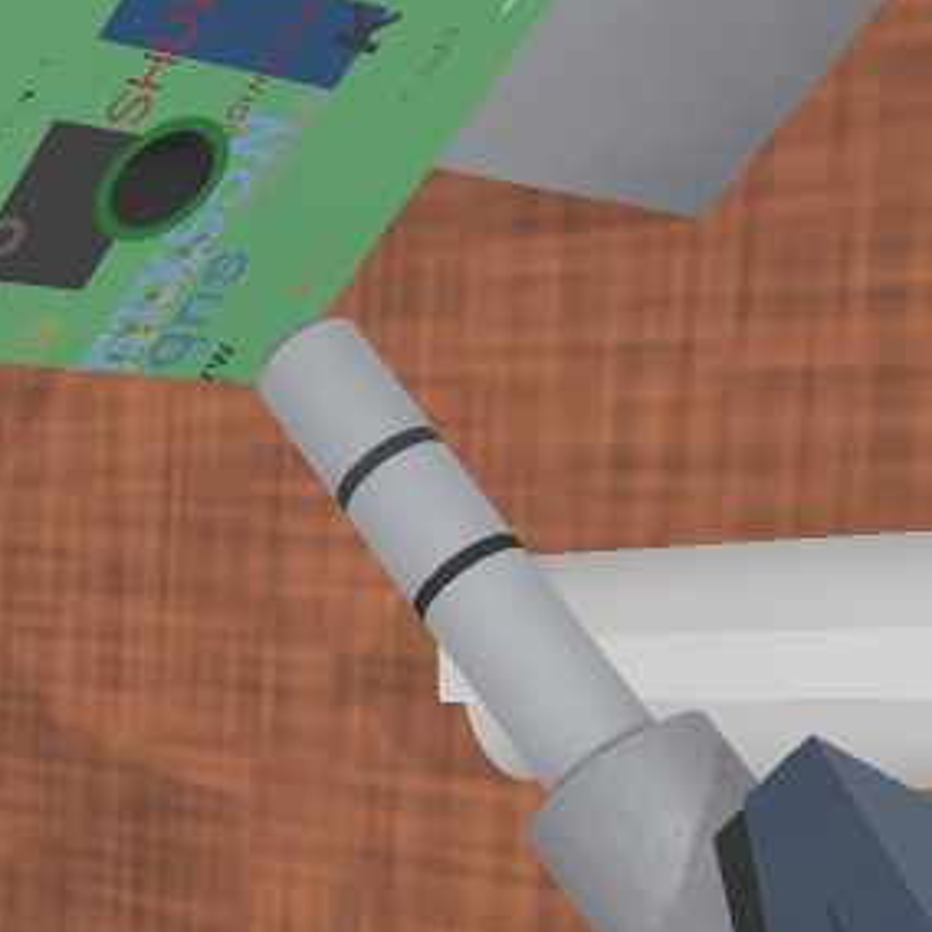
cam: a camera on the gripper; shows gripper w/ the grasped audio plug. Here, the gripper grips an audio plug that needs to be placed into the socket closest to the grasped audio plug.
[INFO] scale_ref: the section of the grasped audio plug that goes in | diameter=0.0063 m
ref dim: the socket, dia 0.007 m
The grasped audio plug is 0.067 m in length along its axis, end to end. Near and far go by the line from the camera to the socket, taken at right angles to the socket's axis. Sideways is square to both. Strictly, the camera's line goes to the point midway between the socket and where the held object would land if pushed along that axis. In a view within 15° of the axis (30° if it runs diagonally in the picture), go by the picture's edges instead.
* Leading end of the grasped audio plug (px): (297, 347)
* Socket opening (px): (162, 179)
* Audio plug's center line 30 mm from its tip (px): (616, 777)
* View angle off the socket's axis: 53.4 degrees
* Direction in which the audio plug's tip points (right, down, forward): [-0.48, -0.79, 0.39]
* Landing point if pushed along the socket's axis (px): (171, 187)

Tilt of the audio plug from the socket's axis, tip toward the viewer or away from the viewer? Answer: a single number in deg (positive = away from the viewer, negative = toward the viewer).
-4.5

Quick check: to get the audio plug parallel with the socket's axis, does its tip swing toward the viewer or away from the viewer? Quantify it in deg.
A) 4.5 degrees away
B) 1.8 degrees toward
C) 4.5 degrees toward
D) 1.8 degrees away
A

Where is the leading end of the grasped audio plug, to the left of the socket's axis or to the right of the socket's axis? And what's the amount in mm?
Right, 0.1 mm

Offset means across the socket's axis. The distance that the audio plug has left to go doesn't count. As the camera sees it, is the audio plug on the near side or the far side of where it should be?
the far side
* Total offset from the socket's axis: 1.1 mm
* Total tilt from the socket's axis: 4.7 degrees
